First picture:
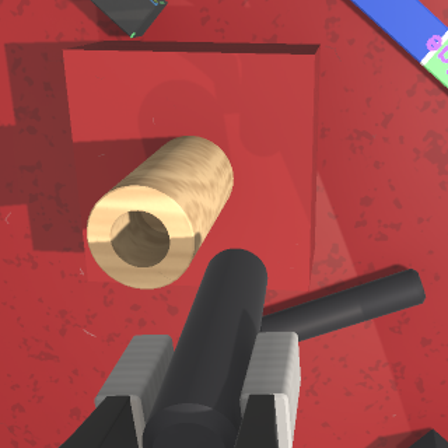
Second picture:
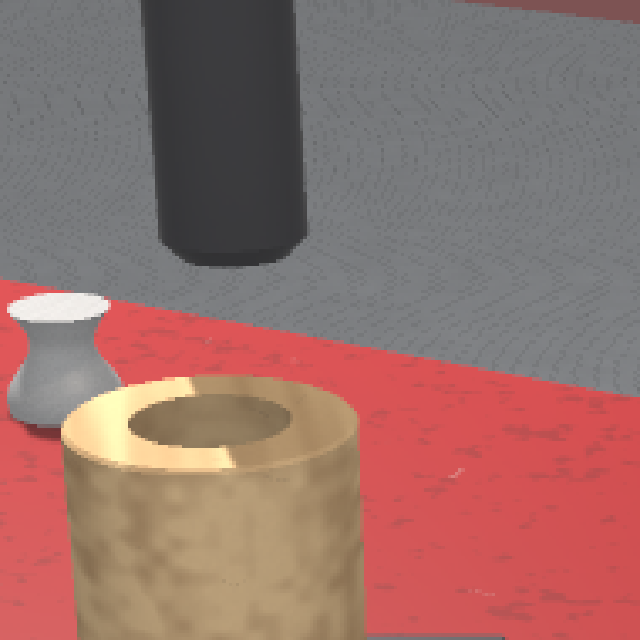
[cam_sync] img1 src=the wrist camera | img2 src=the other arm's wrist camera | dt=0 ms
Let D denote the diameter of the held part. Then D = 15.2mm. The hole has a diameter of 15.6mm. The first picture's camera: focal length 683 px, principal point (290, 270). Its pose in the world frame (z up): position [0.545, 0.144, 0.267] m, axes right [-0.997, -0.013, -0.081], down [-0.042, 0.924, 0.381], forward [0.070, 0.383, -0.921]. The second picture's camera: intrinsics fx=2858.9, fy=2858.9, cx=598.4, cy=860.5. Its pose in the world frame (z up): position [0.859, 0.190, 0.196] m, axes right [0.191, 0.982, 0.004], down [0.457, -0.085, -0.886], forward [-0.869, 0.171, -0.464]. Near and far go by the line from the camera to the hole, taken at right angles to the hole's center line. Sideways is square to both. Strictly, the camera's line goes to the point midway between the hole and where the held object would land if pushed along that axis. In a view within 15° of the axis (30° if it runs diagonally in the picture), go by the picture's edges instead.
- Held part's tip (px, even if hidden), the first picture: (237, 274)
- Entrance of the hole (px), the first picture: (139, 239)
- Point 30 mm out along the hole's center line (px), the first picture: (100, 286)
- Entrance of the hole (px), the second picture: (210, 420)
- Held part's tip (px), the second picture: (235, 255)
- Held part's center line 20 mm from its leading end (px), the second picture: (221, 54)
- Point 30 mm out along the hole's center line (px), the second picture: (190, 103)
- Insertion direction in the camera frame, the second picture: [0.00, 0.89, 0.46]
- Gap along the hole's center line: 8 mm
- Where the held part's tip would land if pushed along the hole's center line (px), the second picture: (239, 335)
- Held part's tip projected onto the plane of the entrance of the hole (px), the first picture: (242, 261)

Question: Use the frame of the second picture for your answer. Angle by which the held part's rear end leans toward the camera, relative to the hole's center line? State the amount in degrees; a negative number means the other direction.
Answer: -3

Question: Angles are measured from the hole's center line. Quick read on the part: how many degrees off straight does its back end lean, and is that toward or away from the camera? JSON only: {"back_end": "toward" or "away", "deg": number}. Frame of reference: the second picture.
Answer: {"back_end": "away", "deg": 3}

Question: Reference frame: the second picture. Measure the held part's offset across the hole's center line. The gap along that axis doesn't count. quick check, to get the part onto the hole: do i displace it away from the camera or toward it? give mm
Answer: toward the camera, 27 mm

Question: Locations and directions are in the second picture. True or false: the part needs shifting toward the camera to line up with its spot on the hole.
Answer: True

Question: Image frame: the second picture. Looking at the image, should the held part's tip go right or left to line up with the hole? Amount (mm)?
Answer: Left, 3 mm

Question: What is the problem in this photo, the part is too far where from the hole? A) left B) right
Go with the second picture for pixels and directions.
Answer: B

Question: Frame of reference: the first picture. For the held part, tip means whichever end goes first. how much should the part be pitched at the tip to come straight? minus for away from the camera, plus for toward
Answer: +2°
